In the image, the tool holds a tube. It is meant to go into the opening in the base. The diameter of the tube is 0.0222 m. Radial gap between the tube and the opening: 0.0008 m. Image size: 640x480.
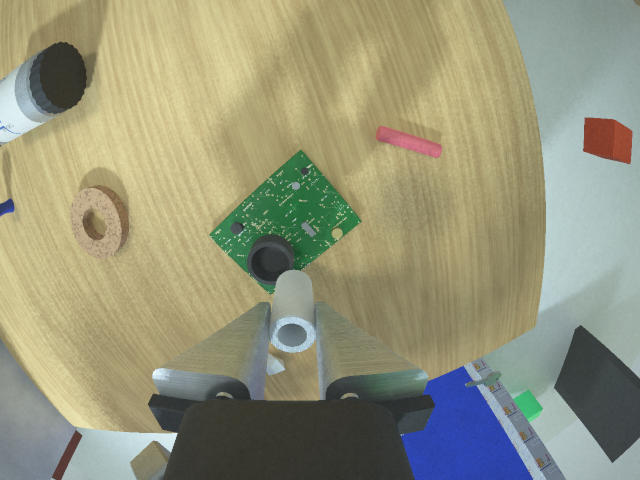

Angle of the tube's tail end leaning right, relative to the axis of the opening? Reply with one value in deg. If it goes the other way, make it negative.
-1
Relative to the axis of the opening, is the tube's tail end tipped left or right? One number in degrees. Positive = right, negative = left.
-1
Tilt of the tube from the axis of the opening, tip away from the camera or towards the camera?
Away
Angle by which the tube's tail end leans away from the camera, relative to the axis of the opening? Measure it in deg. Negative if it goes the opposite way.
-2
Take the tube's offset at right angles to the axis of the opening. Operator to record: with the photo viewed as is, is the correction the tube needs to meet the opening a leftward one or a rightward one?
Leftward
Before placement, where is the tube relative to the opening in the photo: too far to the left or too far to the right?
It's too far to the right.
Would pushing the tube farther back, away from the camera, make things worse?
Yes
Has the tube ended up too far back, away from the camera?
Yes
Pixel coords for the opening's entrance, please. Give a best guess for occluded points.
[270, 264]
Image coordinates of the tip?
[294, 286]
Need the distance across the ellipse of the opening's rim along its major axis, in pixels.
39
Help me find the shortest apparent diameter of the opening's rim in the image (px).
35
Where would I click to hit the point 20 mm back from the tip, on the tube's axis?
[293, 302]
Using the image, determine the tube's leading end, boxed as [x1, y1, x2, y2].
[276, 269, 312, 301]
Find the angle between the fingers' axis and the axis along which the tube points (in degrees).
0
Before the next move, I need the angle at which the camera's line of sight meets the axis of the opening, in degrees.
26
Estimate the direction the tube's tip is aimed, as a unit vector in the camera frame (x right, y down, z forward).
[-0.06, -0.31, 0.95]
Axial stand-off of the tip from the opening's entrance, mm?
5 mm
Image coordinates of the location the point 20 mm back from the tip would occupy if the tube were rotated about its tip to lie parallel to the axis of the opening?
[293, 303]
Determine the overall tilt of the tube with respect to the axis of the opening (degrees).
2
